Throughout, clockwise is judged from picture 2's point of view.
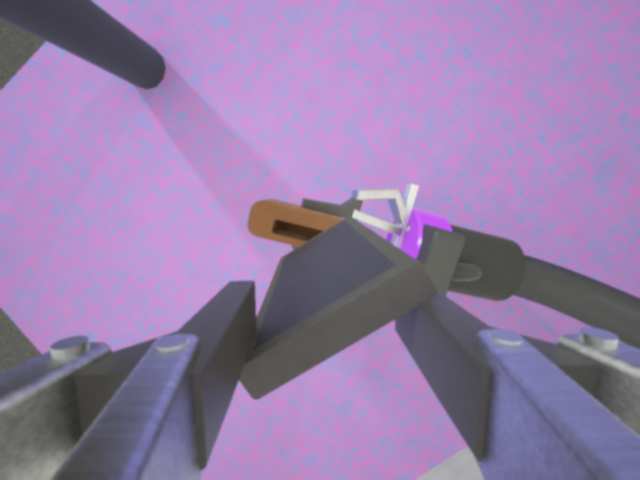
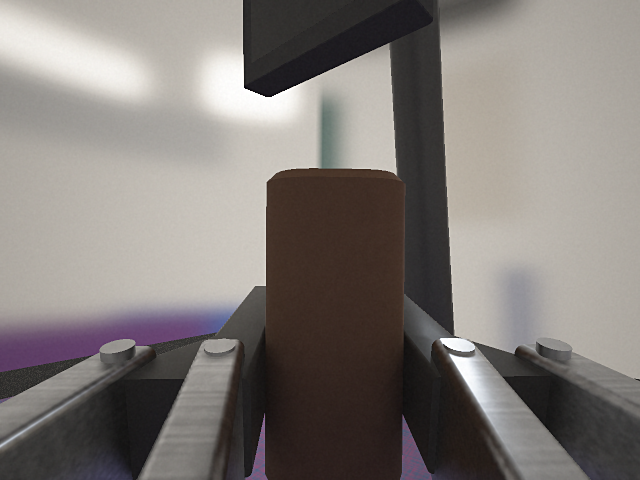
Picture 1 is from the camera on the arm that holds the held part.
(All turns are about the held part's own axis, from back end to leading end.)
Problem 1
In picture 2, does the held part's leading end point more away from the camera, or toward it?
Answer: Toward
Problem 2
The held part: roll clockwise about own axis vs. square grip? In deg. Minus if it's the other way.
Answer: +31
